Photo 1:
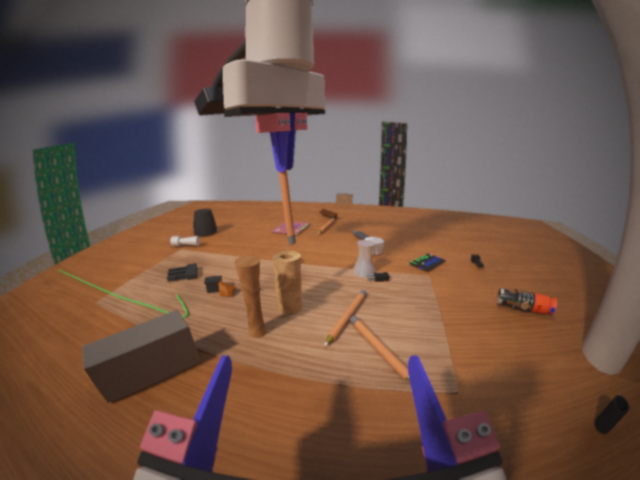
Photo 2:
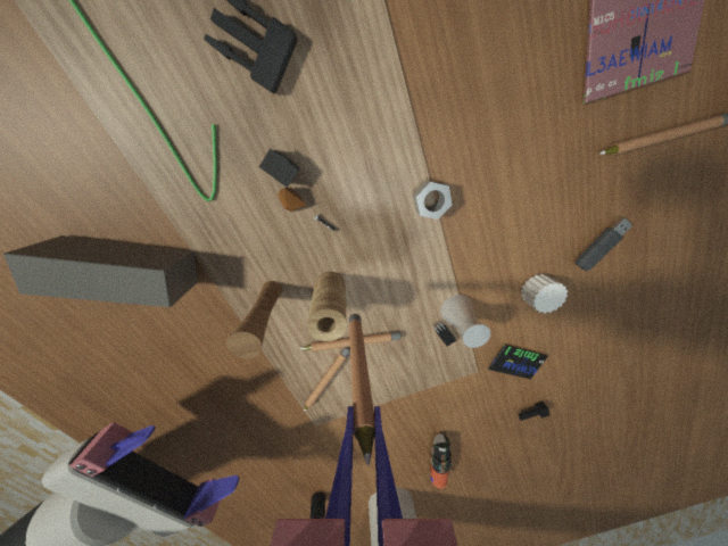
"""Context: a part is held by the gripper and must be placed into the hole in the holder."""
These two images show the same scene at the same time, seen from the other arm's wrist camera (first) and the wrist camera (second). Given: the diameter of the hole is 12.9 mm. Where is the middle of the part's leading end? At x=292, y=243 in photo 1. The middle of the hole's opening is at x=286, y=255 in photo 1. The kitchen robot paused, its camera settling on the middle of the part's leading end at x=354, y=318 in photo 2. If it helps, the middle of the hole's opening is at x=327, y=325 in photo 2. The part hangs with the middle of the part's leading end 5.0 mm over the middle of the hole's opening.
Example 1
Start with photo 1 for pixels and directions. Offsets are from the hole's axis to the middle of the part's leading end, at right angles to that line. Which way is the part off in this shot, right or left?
It's off to the right.
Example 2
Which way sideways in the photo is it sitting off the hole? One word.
right
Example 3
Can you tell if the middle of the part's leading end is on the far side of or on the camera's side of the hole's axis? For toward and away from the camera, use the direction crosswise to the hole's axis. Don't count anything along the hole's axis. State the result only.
Far side
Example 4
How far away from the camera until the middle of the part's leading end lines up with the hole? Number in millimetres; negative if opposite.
-20
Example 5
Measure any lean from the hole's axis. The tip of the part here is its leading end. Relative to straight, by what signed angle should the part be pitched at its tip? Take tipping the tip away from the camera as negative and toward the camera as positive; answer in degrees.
-4°
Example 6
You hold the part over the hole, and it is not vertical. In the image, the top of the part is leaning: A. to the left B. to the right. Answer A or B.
A
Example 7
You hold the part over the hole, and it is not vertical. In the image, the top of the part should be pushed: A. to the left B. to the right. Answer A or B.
B
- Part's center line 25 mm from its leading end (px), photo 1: x=289, y=220
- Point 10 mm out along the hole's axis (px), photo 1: x=286, y=246
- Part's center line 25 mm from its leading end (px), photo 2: x=356, y=338
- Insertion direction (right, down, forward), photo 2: [-0.08, -0.41, 0.91]
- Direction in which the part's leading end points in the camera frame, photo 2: [-0.08, -0.30, 0.95]
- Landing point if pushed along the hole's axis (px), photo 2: x=354, y=314
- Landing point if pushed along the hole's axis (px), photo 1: x=292, y=248
